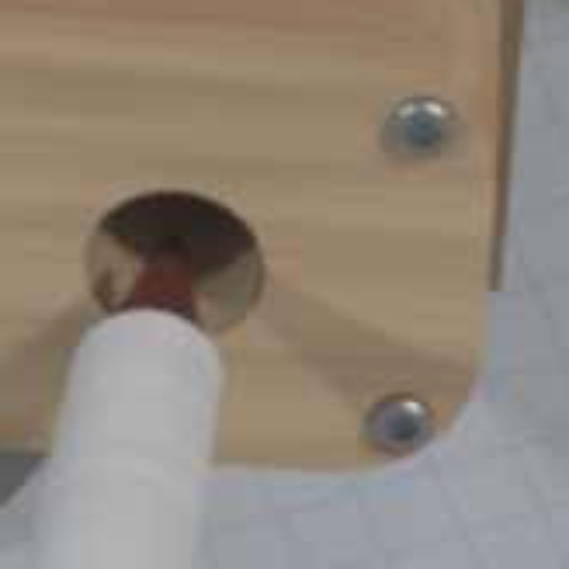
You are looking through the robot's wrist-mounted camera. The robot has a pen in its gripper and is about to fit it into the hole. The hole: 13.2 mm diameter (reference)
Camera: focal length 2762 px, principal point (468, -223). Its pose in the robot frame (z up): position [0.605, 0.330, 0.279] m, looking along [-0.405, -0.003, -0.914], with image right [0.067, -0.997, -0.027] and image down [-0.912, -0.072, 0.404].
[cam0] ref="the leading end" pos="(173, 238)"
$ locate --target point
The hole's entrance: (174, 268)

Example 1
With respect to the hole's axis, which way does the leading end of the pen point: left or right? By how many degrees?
left, 1°

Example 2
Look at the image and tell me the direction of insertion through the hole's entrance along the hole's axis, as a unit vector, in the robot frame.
[0.00, 0.00, -1.00]

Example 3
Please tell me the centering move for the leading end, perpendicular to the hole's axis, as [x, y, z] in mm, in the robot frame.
[-3.4, 0.0, 0.0]

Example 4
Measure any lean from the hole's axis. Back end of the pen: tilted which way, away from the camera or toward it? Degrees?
Toward the camera, 2°

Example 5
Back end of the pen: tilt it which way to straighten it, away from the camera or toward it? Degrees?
Away from the camera, 2°

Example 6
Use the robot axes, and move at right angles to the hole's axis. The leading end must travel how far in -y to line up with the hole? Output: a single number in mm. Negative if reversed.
0

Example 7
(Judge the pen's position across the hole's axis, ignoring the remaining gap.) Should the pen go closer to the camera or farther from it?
Farther

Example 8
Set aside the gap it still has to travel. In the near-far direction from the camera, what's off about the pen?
It's too near the camera.

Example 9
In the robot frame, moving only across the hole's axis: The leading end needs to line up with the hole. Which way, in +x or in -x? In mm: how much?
-x, 3 mm

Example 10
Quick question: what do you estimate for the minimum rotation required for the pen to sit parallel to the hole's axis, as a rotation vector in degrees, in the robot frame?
[-1, -2, 0]

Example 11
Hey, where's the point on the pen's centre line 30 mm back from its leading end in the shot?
(124, 496)

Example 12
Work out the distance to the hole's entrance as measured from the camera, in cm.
20.5 cm

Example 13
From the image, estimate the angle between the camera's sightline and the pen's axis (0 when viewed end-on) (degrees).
32°

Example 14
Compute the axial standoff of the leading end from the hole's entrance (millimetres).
1 mm

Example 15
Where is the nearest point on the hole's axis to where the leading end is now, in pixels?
(172, 277)

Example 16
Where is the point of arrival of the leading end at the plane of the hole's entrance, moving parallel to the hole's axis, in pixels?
(175, 228)
